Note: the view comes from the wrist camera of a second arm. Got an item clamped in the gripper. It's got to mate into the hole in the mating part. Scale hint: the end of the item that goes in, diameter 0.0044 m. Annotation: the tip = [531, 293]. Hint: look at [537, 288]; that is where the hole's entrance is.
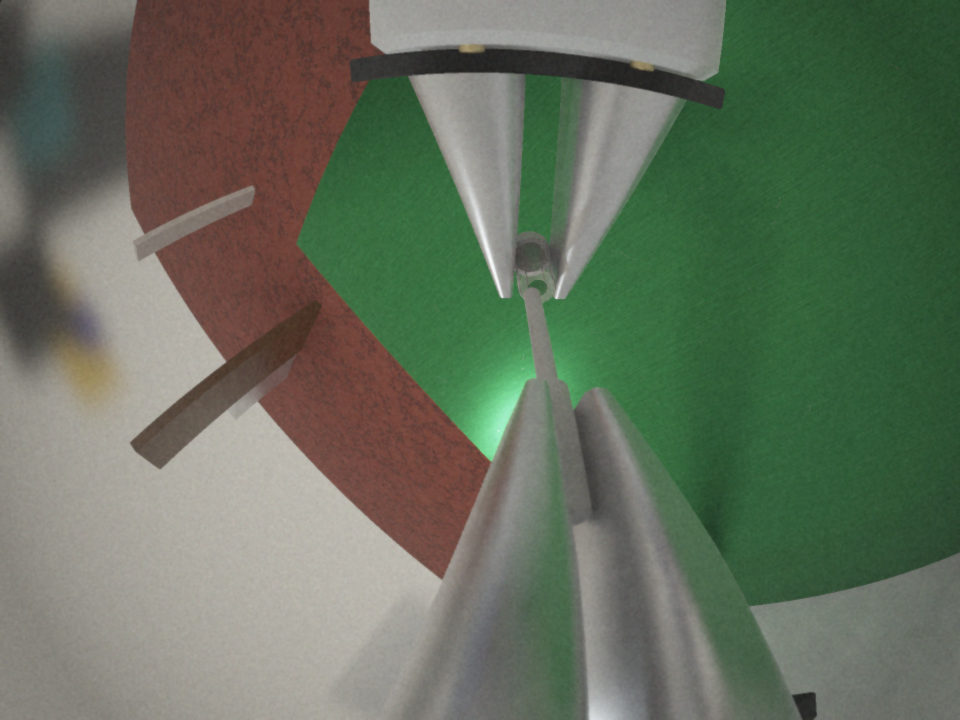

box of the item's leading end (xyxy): [523, 286, 539, 300]
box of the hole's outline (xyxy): [528, 279, 547, 296]
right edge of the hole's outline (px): [547, 286]
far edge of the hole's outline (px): [539, 296]
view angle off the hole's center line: 32 degrees
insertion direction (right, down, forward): [0.00, -0.67, 0.74]
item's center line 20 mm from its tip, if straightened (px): [540, 340]
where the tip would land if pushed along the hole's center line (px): [531, 293]

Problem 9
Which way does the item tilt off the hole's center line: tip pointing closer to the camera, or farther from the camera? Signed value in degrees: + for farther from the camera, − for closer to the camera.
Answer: 0

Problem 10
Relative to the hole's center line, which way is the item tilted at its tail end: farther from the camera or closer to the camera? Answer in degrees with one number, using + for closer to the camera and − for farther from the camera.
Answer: 0

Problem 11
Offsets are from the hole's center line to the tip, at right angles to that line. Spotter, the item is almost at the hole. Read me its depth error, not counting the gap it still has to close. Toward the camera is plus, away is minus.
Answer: -1 mm
